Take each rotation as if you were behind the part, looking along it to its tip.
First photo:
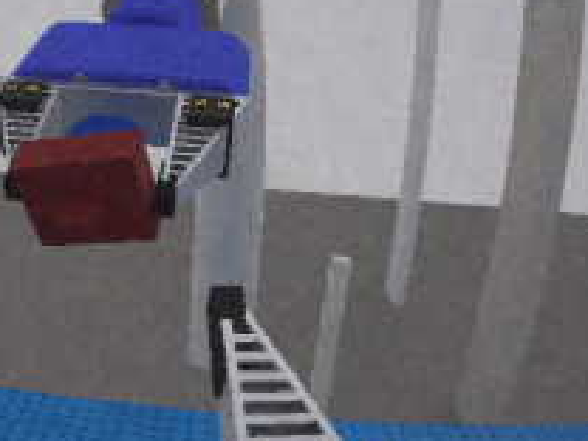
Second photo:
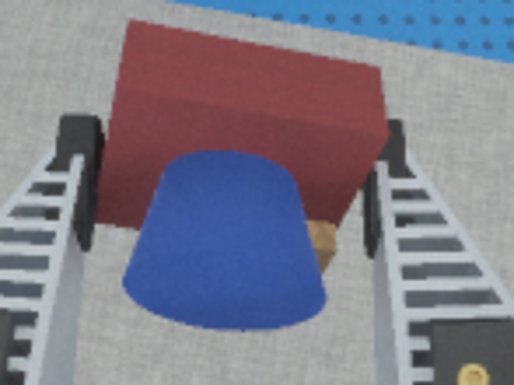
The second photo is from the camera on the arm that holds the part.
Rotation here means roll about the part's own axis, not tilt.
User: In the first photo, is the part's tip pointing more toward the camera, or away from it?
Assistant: toward
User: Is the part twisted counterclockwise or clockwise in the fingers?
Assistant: clockwise
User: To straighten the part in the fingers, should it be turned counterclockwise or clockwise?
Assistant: counterclockwise
